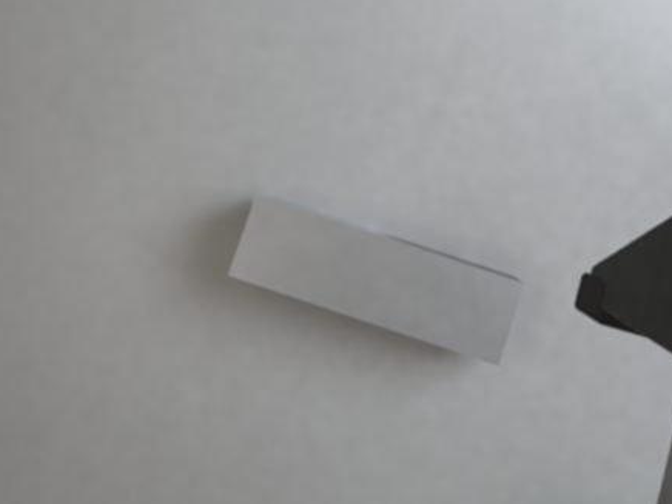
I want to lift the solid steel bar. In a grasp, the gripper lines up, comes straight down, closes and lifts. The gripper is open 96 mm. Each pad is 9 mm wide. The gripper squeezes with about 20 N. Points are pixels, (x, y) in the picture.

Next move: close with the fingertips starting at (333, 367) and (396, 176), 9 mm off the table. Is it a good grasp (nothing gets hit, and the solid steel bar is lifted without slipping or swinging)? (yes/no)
yes
